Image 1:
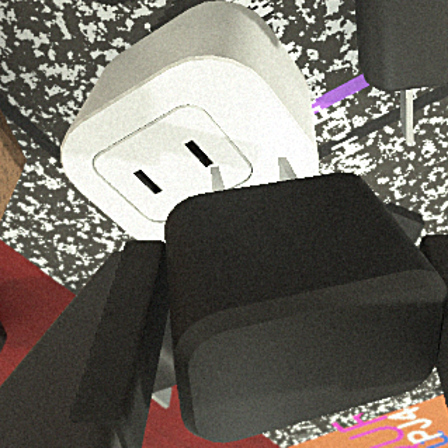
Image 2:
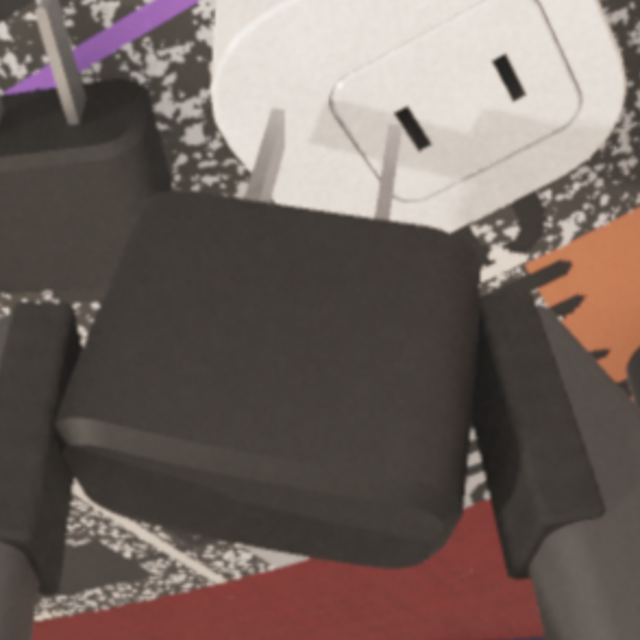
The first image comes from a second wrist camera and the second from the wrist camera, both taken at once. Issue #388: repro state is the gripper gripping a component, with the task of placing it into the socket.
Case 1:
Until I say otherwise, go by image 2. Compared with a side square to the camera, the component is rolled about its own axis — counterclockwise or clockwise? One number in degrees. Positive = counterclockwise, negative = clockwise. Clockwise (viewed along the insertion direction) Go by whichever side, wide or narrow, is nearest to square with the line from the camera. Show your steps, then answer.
Across its tip, its midline runs from (272, 126) to (399, 144)
Square to the camera, that would run from (272, 121) to (398, 148)
So it's rolled about 6° counterclockwise
So: 6
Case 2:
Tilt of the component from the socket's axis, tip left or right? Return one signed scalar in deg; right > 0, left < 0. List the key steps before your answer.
Tip at (335, 135)
30 mm back along its center line: (282, 373)
If it were straight, that would be at (369, 345)
The difference has a component of 96.2 px left
At about 11.75 px/mm, that's 96.2 / 11.75 = 8.2 mm
Its back end leans asin(8.2 / 30) = 16° that way, so its tip points right
So: 16
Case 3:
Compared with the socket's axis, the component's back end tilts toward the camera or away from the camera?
away
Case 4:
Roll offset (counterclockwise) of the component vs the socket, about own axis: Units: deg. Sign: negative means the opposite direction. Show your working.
Across its tip, its midline runs from (272, 126) to (399, 144)
Matched to the socket, that would run from (282, 152) to (392, 116)
So it's rolled about 33° clockwise
So: -33
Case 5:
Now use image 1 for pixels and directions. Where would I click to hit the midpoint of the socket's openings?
(173, 168)
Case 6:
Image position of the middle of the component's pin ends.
(249, 175)
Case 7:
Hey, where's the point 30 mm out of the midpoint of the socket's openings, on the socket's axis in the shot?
(139, 299)
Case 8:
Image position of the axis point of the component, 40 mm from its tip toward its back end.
(314, 341)
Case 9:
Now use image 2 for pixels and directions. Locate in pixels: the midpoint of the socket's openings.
(461, 103)
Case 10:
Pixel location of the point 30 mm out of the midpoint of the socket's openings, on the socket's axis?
(533, 290)
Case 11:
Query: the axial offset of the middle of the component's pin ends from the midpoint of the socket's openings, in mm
4.0 mm
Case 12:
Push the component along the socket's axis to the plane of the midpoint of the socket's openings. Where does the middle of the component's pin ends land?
(332, 114)
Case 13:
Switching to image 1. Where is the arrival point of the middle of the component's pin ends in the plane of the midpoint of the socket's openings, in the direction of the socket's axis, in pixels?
(250, 162)
